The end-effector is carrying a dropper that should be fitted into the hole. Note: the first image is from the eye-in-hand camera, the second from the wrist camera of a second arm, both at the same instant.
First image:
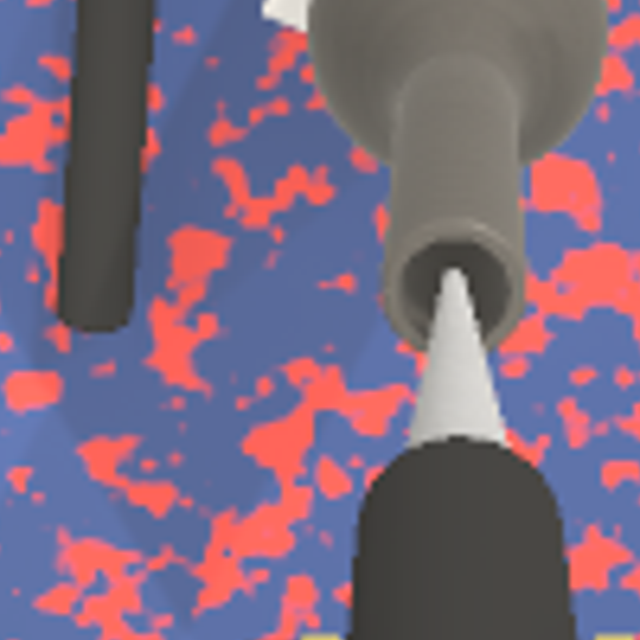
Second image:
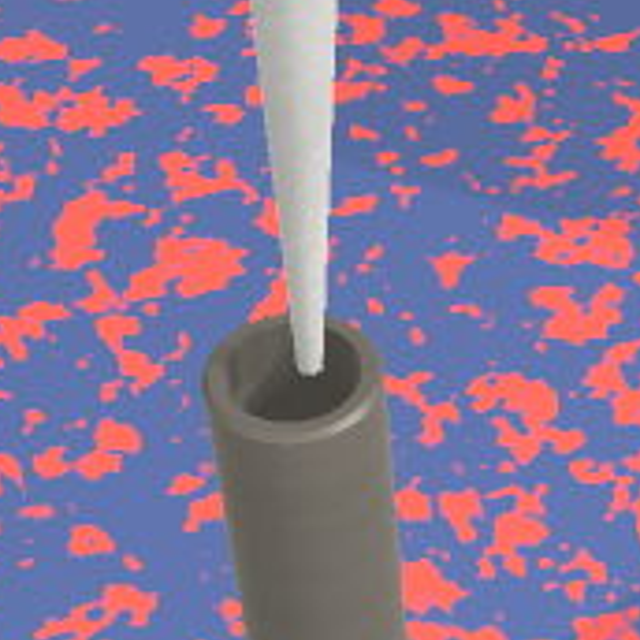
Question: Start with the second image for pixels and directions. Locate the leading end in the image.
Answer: [309, 365]

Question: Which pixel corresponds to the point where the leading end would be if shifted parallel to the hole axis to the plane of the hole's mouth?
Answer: [310, 368]

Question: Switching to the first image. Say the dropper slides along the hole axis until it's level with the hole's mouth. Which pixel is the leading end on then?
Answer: [453, 278]

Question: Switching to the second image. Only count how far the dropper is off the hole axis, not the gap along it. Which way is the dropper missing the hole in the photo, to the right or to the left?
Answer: It's missing it to the right.

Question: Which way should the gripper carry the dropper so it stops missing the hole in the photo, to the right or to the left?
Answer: It should carry it to the left.

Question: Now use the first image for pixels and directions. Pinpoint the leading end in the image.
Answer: [453, 279]

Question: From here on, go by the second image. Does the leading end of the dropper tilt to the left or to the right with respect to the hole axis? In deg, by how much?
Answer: Left, 3°

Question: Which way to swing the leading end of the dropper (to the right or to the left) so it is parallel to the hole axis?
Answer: Right

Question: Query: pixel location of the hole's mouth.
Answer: [292, 371]

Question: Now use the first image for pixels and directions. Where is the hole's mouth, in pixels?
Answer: [454, 292]

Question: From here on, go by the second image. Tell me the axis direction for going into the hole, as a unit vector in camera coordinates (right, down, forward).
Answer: [-0.01, 0.64, 0.77]

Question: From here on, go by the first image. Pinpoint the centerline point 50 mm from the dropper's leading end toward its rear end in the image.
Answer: [459, 518]

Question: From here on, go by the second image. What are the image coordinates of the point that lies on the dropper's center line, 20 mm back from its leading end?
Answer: [297, 89]

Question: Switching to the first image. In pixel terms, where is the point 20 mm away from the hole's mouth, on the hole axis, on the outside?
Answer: [452, 389]

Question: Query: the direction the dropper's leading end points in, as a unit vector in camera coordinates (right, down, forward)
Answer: [-0.01, -0.17, 0.99]

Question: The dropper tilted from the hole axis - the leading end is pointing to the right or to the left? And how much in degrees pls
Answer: Left, 1°

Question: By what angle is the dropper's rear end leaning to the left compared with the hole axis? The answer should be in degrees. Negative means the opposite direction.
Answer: -1
